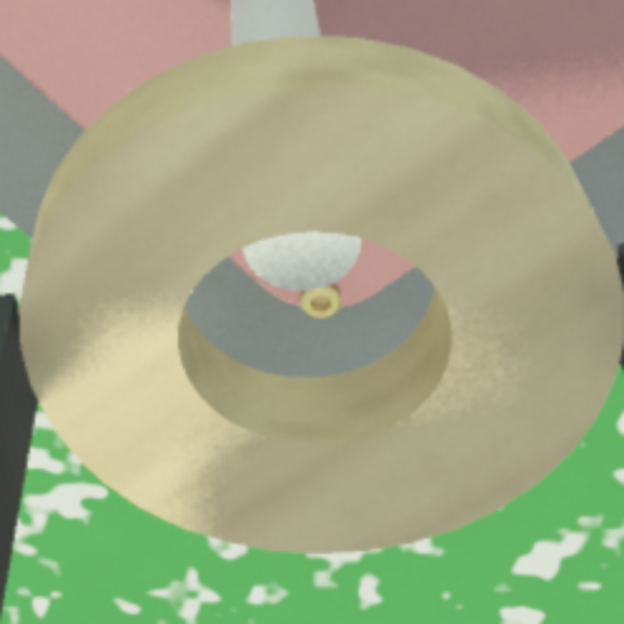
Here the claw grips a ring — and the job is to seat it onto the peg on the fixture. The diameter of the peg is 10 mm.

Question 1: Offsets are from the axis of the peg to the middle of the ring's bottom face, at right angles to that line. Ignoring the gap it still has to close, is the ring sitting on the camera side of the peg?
Yes
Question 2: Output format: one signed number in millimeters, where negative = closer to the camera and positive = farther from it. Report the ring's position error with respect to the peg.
-1.2
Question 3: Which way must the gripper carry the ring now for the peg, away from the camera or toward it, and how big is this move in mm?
Away from the camera, 1.2 mm.
